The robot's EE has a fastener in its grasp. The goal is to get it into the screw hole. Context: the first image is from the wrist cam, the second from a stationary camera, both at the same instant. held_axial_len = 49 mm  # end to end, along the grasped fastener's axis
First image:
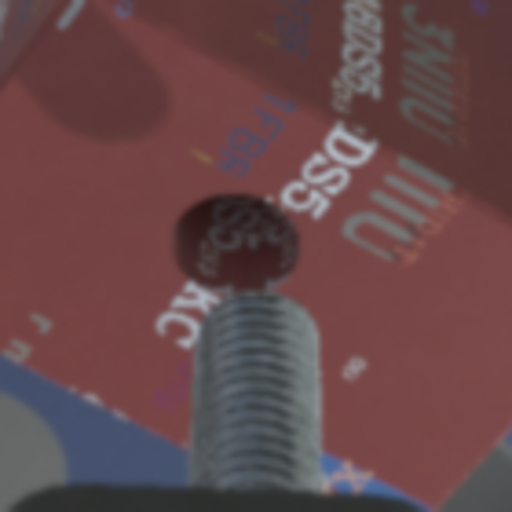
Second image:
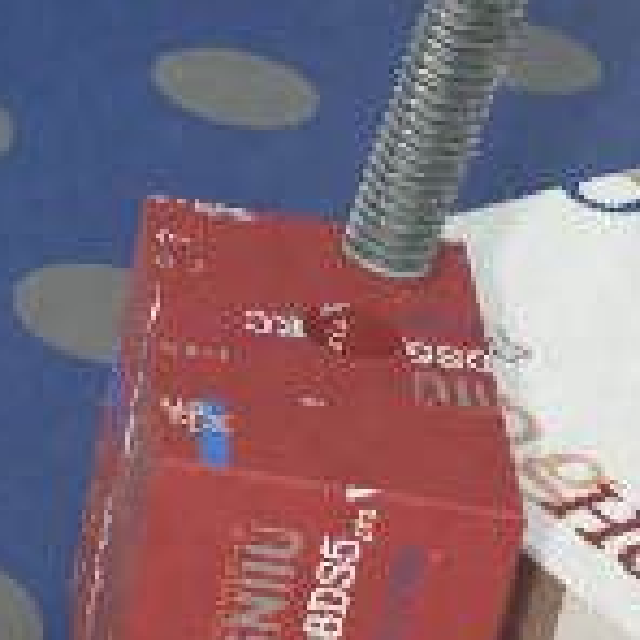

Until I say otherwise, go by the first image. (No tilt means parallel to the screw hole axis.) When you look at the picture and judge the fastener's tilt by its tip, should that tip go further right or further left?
The tip should go further right.
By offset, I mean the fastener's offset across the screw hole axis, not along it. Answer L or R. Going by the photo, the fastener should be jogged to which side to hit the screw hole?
L
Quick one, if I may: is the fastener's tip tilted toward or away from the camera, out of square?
Away
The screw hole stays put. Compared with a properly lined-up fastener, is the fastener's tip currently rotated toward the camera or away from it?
The tip is rotated 5° away from the camera.
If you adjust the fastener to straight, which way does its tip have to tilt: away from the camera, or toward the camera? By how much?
Toward the camera, 5 degrees
